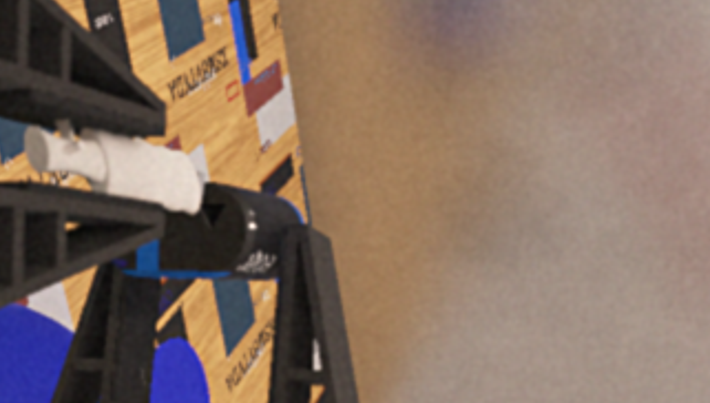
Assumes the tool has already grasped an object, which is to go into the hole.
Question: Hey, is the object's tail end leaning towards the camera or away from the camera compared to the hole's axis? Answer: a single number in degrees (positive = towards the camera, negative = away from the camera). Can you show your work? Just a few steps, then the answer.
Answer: If it were straight, the object would be seen about 26° from end-on
It's seen about 25° from end-on
Its tail end leans 26 - 25 = 1° towards the camera, so its tip points away from the camera
So: 1

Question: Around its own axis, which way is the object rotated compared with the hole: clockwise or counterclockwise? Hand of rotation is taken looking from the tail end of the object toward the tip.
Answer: Counterclockwise

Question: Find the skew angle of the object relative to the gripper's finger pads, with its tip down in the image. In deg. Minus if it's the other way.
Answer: 0

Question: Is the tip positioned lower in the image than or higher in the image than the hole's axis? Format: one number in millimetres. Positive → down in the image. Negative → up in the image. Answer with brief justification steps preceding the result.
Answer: Tip at [197, 184], hole at [211, 212]
Gap along the axis ≈ 9.8 mm
Pushed straight in, it lands at [222, 189]
Its miss has a component of 23.8 px up in the image
Scale that way ≈ 5.86 px/mm
Offset = 23.8 / 5.86 = 4.1 mm
So: -4.1

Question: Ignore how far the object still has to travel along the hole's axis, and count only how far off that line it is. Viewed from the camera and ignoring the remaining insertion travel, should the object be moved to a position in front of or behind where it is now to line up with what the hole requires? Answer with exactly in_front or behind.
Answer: behind

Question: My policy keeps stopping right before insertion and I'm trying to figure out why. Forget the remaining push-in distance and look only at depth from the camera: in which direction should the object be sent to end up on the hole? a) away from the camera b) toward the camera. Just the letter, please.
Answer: a
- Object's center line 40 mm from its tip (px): [72, 157]
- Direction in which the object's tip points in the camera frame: [0.31, -0.01, 0.95]
